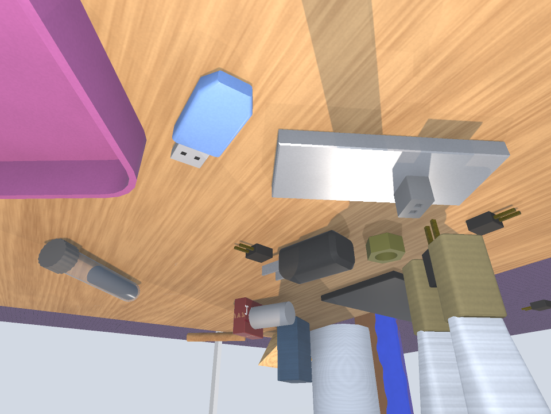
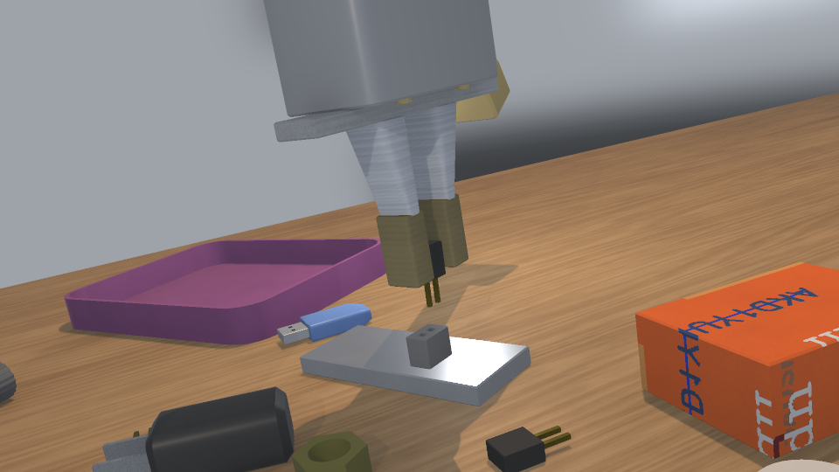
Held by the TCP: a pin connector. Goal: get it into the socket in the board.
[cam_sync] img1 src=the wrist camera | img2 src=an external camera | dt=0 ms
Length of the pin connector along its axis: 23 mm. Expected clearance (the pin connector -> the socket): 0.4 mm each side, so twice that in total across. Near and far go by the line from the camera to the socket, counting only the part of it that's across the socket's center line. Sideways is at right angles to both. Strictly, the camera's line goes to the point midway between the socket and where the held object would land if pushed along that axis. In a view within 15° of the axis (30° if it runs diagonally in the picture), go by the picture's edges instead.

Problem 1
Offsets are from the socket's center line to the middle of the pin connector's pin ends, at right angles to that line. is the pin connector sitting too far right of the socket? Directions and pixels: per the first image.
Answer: yes

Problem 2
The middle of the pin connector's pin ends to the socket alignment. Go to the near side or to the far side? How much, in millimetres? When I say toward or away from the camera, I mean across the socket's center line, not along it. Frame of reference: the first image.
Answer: 3.5 mm to the far side

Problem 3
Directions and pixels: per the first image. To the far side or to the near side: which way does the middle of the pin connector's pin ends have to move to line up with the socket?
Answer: far side
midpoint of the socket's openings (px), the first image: (415,209)
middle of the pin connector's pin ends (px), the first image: (429,223)
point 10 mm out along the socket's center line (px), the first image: (420,231)
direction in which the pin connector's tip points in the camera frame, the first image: [0.00, -0.84, 0.54]
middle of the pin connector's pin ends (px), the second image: (434,304)
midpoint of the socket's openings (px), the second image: (426,331)
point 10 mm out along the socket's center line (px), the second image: (422,306)
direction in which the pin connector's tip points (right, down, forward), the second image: [0.13, 0.97, 0.20]
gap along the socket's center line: 9.1 mm
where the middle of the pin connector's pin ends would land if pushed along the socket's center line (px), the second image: (437,327)
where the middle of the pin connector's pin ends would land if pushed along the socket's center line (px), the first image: (424,202)

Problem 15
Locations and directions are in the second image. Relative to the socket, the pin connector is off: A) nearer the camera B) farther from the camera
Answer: B

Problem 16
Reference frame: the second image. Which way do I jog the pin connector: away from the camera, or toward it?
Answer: toward
